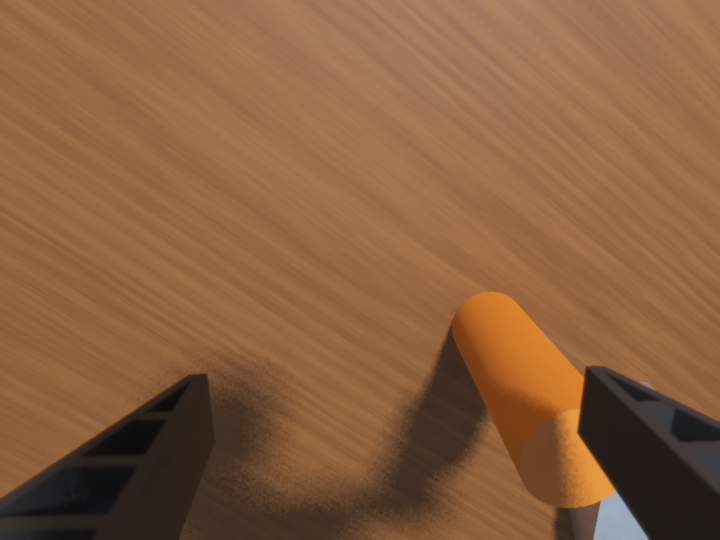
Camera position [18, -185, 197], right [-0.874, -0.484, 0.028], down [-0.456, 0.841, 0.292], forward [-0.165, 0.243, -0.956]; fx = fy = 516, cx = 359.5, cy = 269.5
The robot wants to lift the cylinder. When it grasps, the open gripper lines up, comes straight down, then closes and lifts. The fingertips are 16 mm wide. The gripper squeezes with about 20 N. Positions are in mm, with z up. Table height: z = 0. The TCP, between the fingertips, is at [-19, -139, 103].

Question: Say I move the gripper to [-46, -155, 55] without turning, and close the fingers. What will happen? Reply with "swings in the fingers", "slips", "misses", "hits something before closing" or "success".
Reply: misses

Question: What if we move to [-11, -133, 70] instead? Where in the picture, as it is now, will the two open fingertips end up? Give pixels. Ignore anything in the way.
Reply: [203, 345] and [490, 340]
